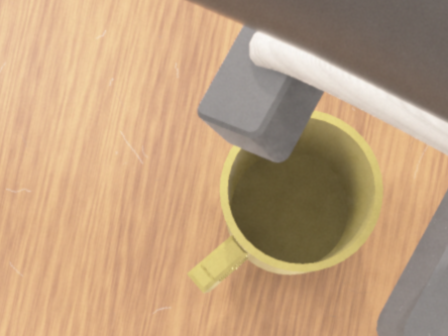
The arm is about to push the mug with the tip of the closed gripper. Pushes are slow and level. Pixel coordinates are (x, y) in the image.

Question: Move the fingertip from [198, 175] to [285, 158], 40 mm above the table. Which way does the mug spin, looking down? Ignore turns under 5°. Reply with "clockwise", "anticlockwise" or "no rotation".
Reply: clockwise
